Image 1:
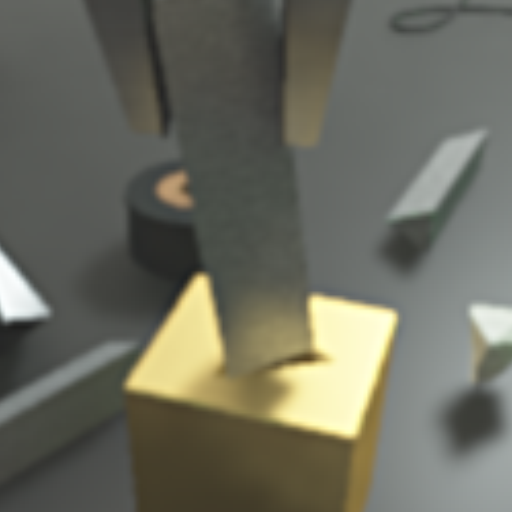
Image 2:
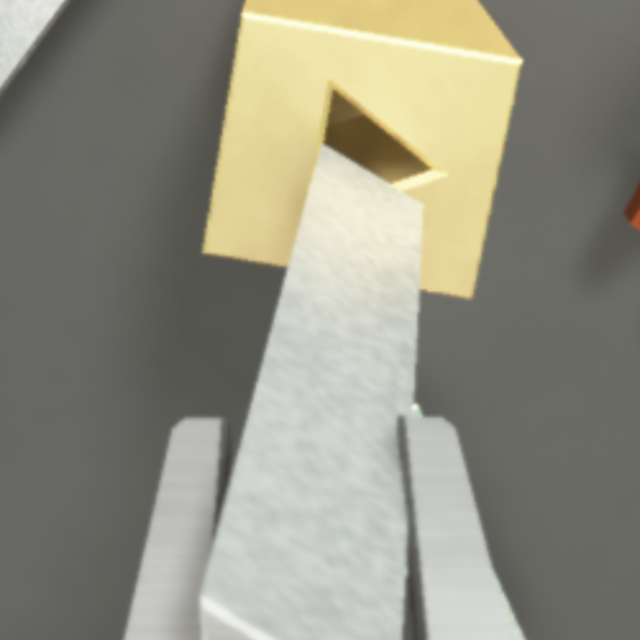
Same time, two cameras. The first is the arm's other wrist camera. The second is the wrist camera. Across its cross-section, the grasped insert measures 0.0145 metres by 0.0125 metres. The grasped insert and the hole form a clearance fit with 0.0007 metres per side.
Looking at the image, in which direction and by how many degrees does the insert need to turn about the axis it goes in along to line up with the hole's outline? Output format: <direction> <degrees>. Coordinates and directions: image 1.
clockwise 10
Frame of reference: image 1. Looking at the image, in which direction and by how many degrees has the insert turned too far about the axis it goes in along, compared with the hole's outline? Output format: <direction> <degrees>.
counterclockwise 10
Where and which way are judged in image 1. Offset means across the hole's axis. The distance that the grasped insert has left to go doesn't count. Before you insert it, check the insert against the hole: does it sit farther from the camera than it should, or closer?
Closer
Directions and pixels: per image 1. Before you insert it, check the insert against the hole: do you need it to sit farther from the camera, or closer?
Farther
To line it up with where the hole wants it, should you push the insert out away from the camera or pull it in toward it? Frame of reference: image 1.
Push out
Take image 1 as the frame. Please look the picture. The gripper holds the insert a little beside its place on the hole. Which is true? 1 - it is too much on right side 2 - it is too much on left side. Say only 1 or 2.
2
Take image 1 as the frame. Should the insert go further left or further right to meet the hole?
right
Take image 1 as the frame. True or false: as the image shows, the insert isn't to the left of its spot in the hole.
False
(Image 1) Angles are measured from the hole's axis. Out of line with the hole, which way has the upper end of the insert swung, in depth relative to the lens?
Toward the lens
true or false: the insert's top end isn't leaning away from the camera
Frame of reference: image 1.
true
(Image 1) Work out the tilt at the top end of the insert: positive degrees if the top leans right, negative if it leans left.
-9°
